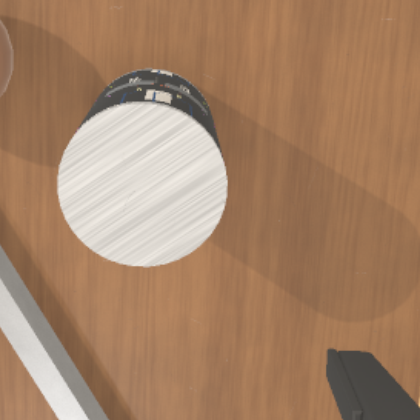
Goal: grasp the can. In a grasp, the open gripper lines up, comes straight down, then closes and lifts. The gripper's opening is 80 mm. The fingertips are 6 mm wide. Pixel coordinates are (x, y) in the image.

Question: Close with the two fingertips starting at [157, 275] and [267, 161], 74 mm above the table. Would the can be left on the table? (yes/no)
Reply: yes
